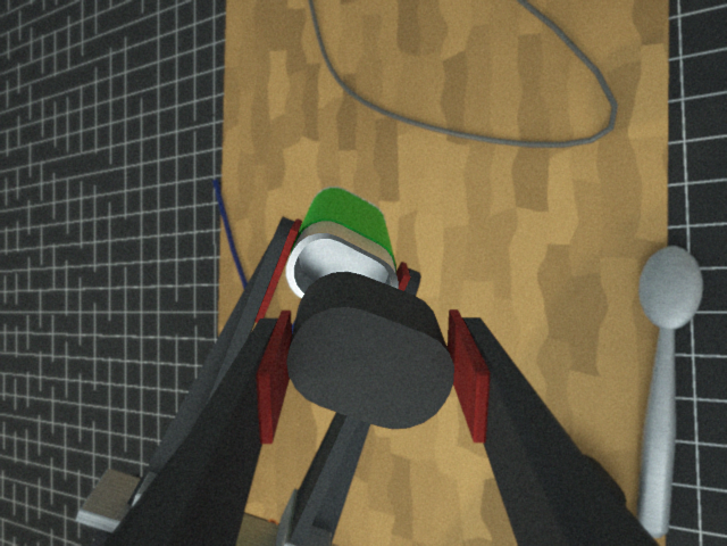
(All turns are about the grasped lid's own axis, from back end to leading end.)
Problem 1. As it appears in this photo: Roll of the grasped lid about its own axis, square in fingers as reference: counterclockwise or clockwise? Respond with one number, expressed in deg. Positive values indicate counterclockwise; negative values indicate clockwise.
-23

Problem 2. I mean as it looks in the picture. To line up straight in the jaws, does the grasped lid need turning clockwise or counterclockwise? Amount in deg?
23° counterclockwise
